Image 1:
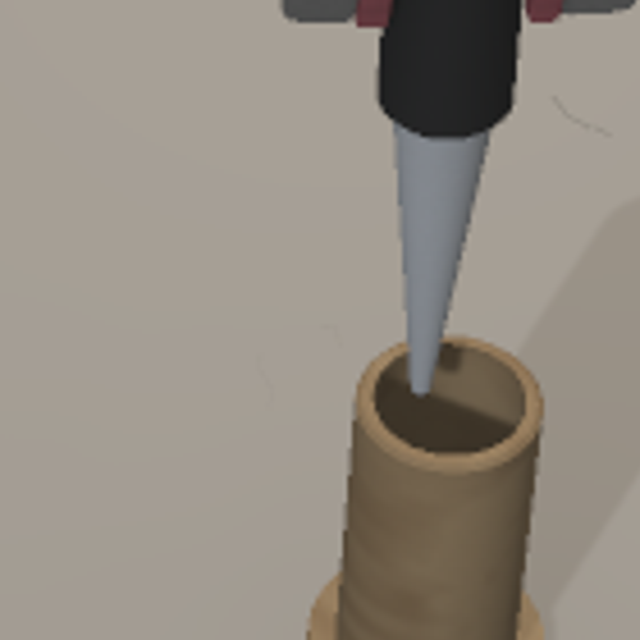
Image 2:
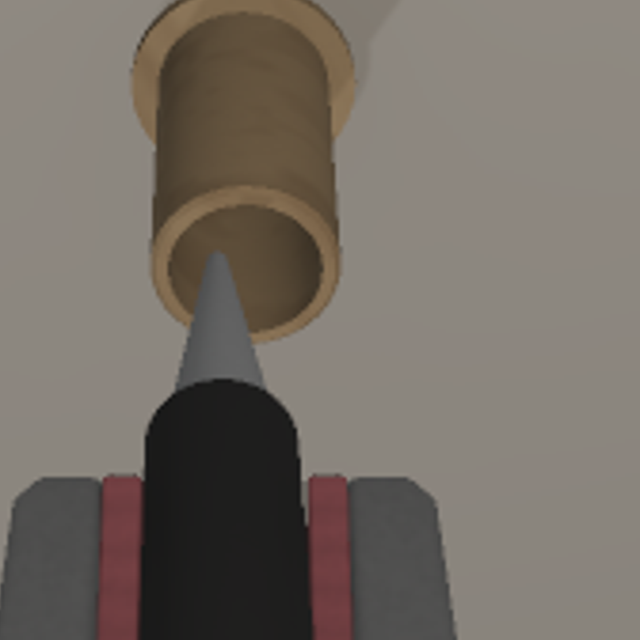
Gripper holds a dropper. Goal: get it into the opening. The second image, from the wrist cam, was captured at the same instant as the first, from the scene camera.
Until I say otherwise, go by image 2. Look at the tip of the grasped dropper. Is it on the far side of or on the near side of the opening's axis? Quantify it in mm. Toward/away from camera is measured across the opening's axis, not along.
1 mm to the near side
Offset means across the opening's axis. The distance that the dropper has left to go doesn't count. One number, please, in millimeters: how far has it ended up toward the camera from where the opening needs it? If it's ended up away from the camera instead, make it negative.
+1 mm
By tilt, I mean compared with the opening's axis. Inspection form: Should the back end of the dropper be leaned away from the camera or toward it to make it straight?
The back end should be leaned 8° away from the camera.
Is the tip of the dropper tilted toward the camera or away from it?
away
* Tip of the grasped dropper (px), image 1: [420, 388]
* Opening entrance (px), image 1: [449, 399]
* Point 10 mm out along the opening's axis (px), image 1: [459, 298]
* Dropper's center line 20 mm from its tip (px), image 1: [439, 157]
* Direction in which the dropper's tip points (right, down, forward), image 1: [0.02, 0.74, 0.67]
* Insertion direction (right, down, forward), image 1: [0.03, 0.65, 0.76]
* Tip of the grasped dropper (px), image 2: [217, 261]
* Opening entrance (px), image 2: [245, 270]
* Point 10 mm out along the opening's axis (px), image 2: [246, 355]
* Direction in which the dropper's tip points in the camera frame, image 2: [-0.01, -0.45, 0.89]
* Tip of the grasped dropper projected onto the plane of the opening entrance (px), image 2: [217, 259]
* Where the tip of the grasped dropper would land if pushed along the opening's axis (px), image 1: [420, 390]
